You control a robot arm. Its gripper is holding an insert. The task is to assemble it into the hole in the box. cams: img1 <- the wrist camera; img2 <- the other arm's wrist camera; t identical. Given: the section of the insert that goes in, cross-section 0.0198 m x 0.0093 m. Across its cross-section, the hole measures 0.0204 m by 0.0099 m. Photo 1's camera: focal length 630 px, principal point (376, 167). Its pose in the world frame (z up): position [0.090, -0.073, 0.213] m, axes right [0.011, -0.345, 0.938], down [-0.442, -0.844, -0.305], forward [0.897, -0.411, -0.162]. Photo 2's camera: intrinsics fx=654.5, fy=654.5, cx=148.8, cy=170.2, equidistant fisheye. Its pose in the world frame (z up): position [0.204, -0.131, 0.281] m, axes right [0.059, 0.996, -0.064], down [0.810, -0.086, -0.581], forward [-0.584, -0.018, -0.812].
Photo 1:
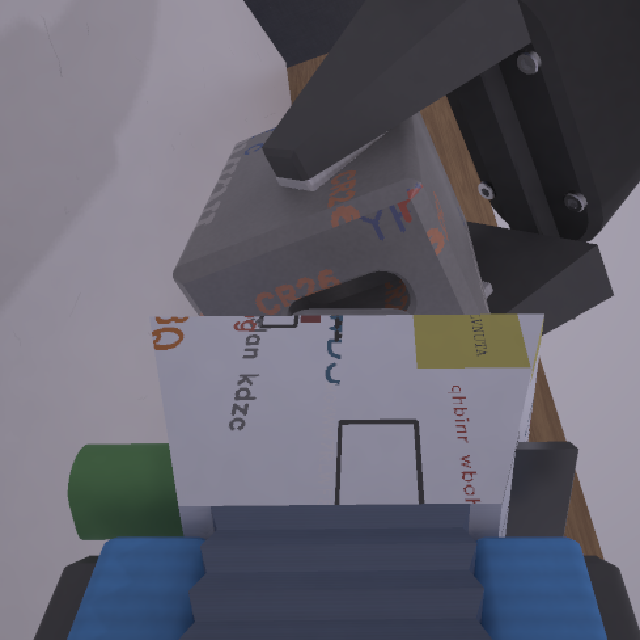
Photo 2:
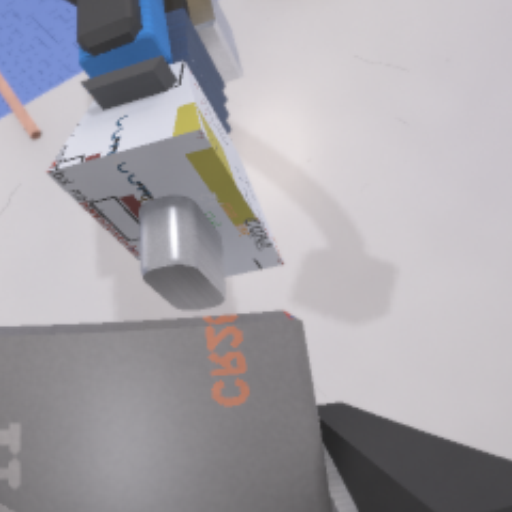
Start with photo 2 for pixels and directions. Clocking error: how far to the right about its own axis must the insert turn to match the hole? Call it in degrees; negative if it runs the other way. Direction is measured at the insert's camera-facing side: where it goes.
23

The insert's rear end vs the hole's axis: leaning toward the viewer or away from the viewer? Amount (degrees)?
toward, 1°

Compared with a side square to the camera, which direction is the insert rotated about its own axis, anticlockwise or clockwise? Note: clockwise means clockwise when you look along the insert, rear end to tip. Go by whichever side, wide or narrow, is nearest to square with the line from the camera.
clockwise

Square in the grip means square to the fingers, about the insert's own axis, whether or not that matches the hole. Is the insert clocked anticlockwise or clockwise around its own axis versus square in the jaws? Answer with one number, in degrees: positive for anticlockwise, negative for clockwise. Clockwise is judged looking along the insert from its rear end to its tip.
0

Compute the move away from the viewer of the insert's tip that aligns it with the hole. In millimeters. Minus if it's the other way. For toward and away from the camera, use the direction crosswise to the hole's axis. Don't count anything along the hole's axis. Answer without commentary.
2.4

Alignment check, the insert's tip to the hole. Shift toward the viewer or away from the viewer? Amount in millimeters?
away, 2.4 mm
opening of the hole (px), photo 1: (348, 312)
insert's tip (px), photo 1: (351, 334)
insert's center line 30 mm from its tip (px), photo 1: (343, 529)
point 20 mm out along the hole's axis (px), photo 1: (342, 409)
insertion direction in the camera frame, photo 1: [0.00, -0.44, 0.90]
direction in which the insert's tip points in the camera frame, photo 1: [-0.01, -0.40, 0.92]
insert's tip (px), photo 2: (185, 289)
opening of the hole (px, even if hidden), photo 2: (166, 359)
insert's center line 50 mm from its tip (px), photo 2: (171, 54)
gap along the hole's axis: 10.5 mm
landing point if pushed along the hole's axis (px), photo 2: (191, 352)
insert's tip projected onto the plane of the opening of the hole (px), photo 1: (353, 289)
